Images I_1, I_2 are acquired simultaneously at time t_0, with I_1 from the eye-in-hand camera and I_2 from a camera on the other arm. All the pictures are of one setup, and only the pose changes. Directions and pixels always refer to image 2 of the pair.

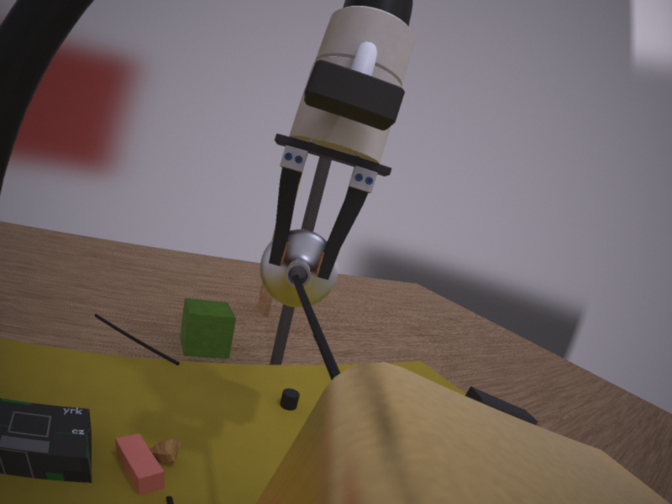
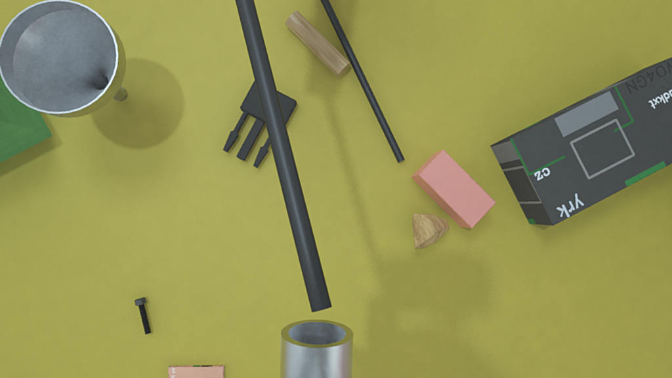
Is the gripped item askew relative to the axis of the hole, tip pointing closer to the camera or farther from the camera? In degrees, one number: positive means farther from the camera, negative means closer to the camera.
-15.1

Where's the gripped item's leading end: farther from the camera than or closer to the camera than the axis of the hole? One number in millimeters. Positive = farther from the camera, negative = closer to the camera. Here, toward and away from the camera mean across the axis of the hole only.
1.3

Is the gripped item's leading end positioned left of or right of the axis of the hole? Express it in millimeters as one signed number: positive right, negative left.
1.0

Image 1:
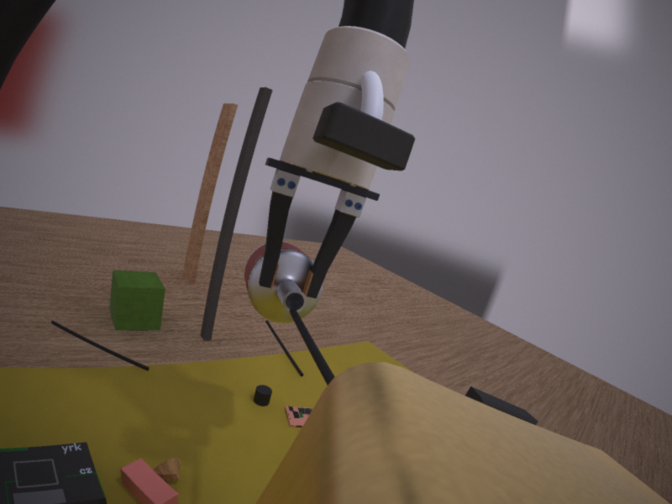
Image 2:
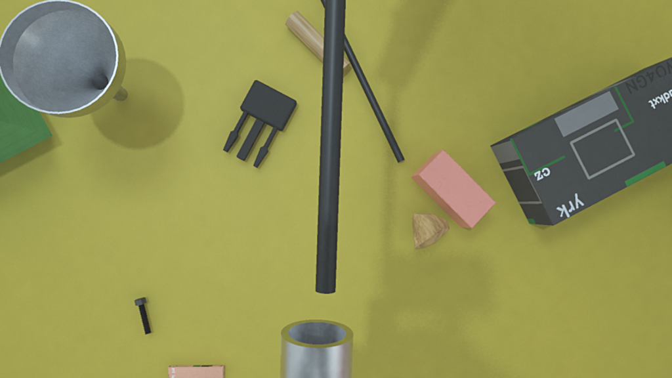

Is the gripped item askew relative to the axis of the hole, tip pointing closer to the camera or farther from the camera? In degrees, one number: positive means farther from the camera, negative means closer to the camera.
-0.8

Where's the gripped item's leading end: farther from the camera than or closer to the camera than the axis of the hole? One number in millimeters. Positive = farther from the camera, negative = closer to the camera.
5.0

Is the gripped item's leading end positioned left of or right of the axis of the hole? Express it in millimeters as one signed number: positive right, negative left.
1.8

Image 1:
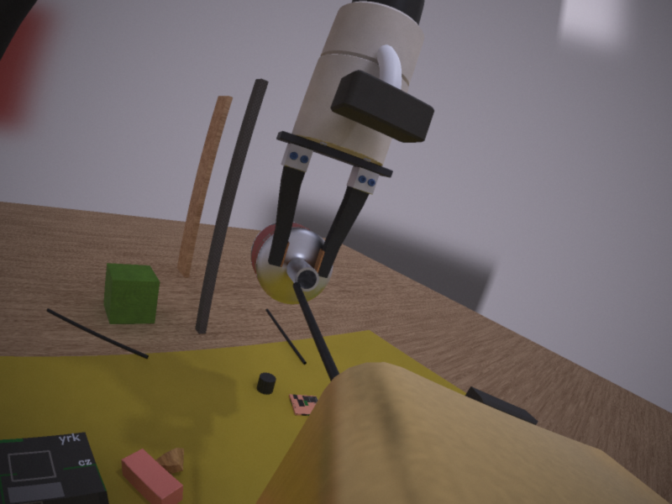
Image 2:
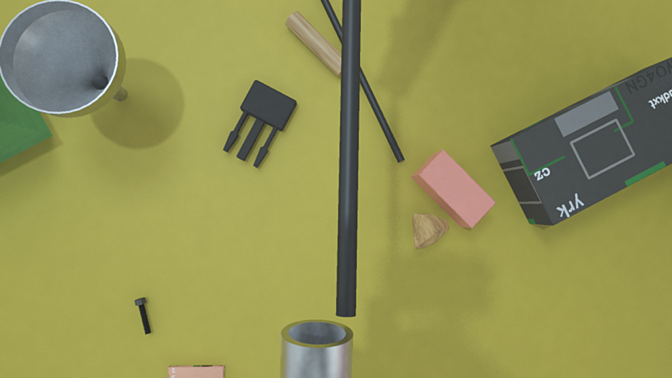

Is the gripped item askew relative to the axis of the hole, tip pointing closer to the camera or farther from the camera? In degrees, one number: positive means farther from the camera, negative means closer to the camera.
-9.0

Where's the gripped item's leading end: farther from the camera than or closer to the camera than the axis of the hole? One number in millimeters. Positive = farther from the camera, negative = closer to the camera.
5.6

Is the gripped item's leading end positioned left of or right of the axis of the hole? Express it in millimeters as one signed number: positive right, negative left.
7.0

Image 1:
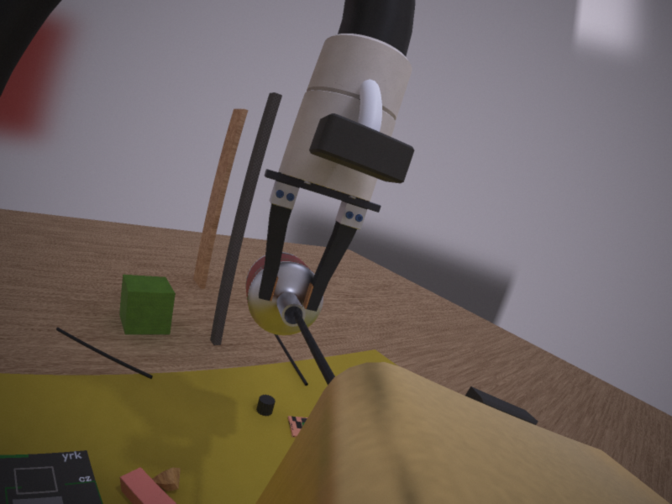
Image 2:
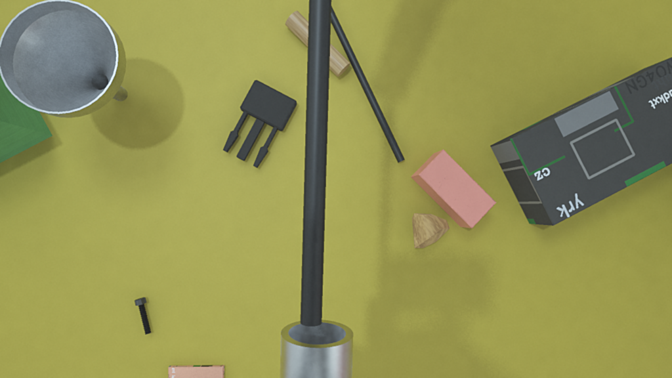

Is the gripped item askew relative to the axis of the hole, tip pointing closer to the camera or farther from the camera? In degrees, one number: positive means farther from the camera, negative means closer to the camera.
0.0

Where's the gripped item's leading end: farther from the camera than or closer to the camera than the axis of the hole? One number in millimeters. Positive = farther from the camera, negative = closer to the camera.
-1.6

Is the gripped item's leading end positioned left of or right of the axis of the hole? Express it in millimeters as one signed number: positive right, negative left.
-1.5

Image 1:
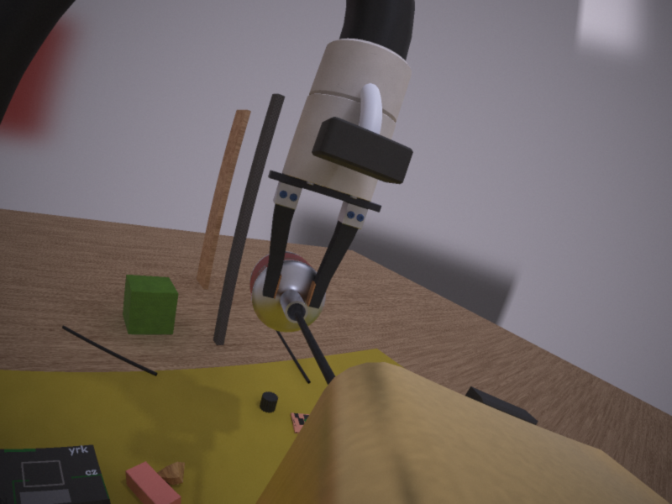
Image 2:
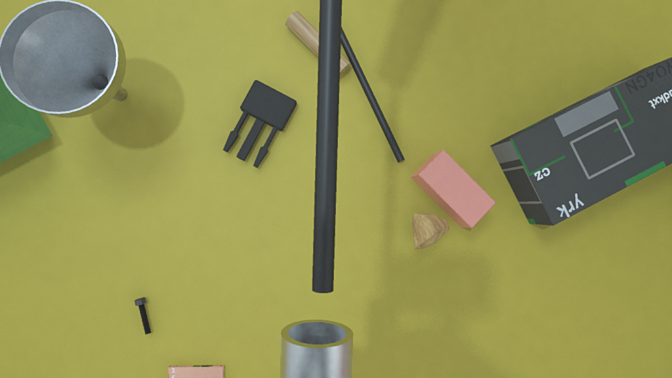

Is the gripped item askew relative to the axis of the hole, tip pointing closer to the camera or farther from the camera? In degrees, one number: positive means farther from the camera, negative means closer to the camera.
0.0

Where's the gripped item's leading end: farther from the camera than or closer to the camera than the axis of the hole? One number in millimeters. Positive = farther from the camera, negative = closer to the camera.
-1.1

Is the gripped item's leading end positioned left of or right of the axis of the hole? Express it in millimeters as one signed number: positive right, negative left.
1.0

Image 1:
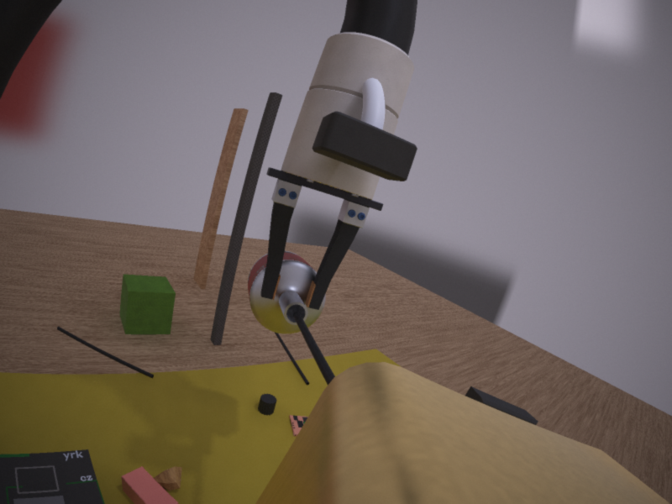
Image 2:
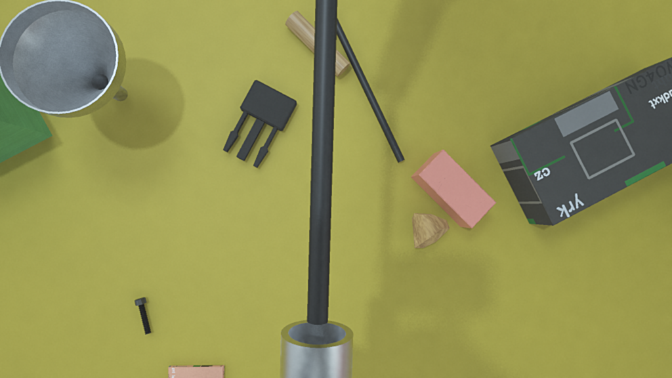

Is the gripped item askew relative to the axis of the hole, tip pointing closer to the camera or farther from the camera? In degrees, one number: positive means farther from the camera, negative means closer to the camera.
0.0

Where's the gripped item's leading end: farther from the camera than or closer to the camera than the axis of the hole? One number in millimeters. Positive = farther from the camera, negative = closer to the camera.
0.0

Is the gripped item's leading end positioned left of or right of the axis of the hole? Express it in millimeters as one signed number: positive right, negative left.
0.0
